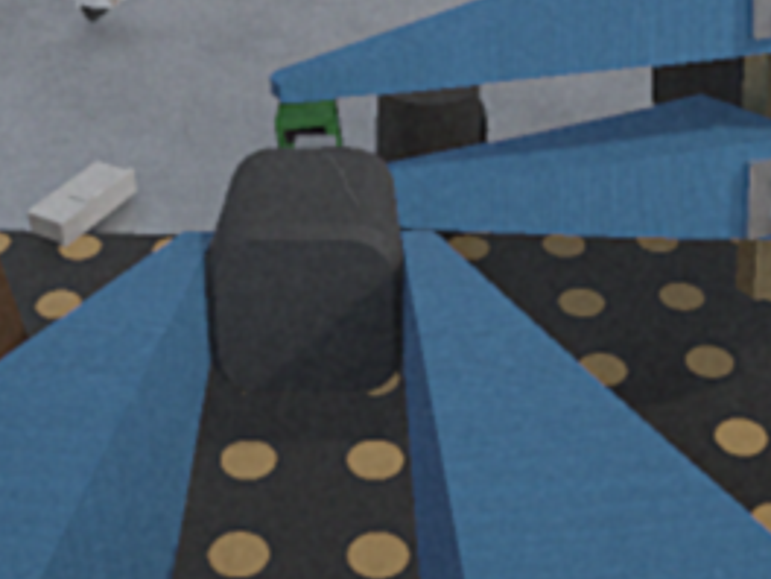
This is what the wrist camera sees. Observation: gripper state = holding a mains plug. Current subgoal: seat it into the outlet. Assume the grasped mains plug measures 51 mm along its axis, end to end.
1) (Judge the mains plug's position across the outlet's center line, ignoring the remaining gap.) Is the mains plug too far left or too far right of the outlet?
right

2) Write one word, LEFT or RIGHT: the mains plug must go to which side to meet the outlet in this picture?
LEFT

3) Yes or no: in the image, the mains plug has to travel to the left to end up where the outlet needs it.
Yes

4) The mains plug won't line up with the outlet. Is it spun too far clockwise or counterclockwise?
It's spun 7° too far clockwise.

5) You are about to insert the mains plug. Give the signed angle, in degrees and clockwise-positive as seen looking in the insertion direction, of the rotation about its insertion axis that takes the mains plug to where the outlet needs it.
-7°

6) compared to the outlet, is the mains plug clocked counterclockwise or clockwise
clockwise

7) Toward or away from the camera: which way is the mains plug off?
Toward the camera
